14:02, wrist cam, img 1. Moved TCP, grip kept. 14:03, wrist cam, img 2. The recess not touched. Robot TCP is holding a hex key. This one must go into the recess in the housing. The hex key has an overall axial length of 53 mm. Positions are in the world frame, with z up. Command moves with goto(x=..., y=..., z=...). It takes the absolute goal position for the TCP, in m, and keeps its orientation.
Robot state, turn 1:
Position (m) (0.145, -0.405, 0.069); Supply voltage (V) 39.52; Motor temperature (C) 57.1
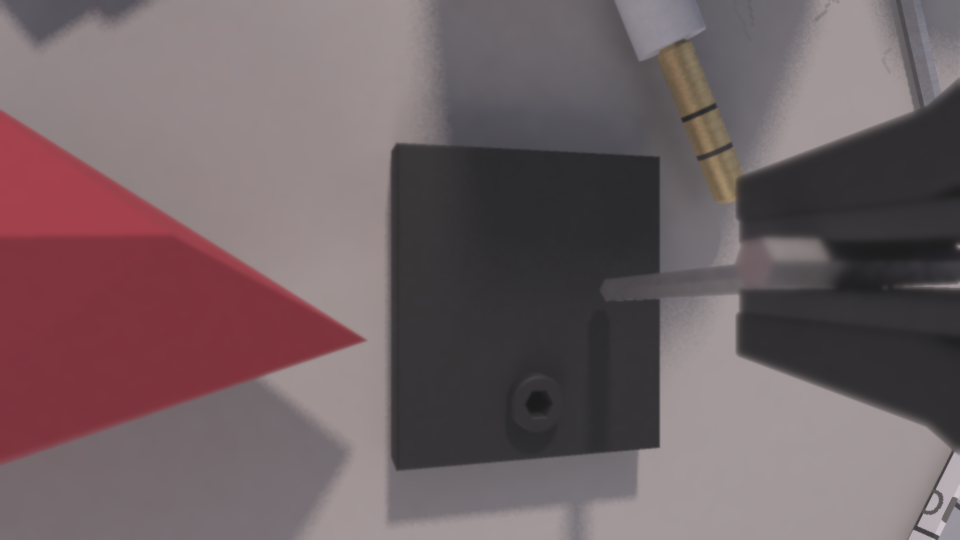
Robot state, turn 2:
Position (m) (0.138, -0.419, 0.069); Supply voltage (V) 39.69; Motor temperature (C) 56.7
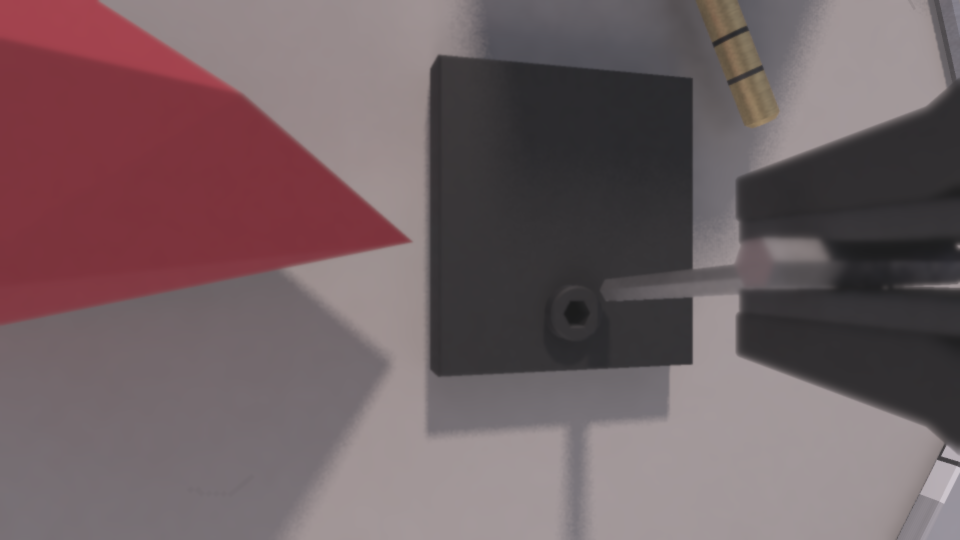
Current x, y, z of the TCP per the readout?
(0.138, -0.419, 0.069)

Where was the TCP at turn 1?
(0.145, -0.405, 0.069)

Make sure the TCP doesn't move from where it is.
goto(x=0.138, y=-0.419, z=0.069)
